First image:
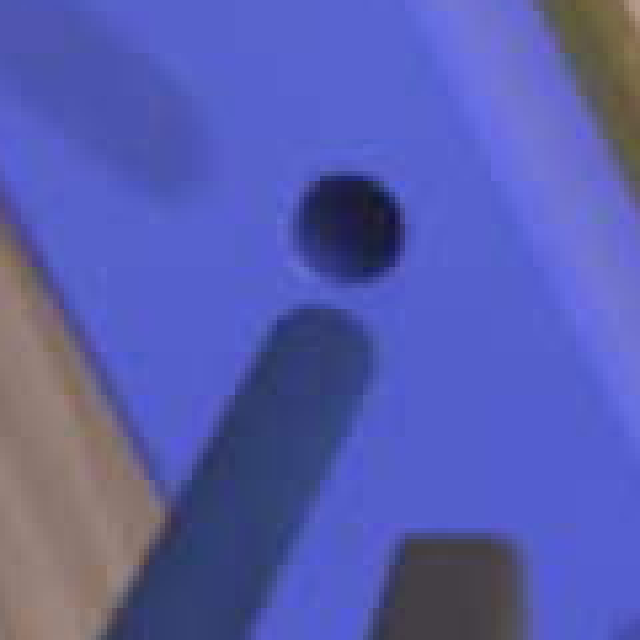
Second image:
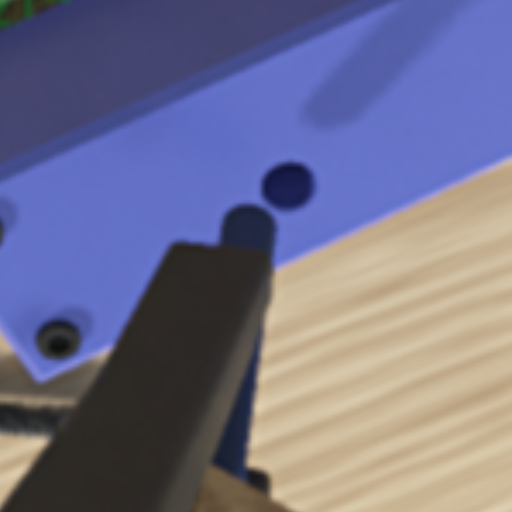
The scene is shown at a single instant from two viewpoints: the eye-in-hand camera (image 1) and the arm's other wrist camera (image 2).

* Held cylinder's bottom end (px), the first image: (320, 356)
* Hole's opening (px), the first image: (345, 229)
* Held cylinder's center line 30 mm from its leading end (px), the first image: (196, 599)
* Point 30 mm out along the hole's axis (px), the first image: (238, 314)
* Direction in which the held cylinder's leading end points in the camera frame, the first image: [-0.01, -0.42, 0.91]
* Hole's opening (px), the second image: (289, 186)
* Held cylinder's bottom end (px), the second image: (249, 227)
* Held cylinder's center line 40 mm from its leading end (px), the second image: (216, 437)
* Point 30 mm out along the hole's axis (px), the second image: (337, 329)
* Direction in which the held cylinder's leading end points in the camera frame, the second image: [-0.13, -0.54, 0.83]
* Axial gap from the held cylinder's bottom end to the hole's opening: 8.6 mm
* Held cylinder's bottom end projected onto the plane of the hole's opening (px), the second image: (238, 189)
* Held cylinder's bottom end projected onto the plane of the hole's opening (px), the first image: (347, 331)
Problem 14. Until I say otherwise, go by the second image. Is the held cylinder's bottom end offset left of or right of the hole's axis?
Left
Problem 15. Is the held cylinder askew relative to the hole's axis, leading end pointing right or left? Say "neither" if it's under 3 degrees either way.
Right
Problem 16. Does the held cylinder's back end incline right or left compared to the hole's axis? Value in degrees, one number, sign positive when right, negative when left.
-12.1
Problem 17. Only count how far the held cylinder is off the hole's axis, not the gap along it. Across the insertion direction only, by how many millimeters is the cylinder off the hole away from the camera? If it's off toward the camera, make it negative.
-1.6 mm
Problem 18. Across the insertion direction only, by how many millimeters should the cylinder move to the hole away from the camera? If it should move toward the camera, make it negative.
+1.6 mm
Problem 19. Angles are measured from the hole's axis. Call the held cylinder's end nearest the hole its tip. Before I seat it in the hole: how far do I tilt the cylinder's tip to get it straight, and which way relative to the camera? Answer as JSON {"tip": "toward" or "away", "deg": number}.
{"tip": "toward", "deg": 5.1}
